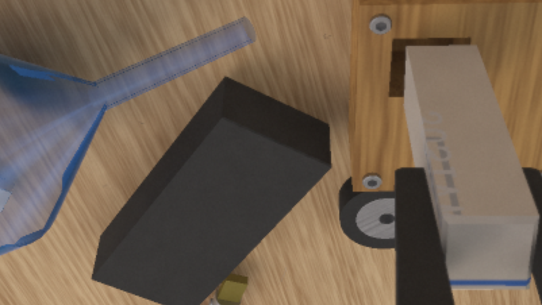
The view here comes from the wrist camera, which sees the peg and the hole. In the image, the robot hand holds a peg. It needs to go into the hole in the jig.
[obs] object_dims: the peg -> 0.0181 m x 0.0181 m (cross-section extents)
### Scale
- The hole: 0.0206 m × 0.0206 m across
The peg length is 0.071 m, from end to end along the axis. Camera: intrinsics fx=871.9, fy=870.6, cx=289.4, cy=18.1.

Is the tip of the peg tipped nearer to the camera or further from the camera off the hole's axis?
further

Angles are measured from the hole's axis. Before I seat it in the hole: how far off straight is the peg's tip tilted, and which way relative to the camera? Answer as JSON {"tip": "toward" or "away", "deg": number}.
{"tip": "away", "deg": 11.1}

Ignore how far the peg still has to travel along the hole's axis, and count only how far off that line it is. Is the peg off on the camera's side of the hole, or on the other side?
the camera's side

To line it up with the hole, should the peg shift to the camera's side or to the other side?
the other side

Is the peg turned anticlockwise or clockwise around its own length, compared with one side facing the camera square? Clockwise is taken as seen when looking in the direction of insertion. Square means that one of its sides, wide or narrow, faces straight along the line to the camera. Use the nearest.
clockwise
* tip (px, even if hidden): [439, 73]
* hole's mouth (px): [428, 68]
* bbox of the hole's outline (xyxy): [388, 37, 471, 97]
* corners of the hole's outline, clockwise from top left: [392, 38], [471, 37], [463, 95], [388, 97]
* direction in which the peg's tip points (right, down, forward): [0.02, -0.44, 0.90]
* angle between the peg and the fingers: 0.0 deg
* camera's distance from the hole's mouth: 23.8 cm
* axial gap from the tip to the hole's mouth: 0.4 cm
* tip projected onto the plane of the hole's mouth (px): [436, 63]
